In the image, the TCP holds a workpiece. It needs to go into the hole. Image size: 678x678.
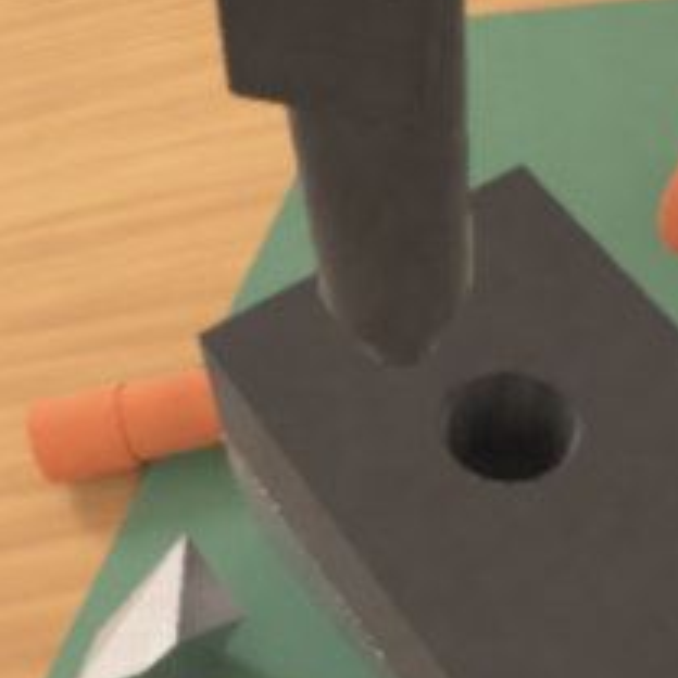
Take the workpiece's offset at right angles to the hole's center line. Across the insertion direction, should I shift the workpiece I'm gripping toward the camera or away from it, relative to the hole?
I should shift it toward the camera.

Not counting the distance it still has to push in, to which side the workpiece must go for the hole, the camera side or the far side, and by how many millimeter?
To the camera side, 2 mm.
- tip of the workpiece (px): (402, 339)
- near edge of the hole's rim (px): (505, 480)
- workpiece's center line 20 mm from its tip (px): (391, 243)
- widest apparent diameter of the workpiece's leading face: 71 px
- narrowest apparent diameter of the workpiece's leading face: 56 px
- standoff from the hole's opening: 17 mm
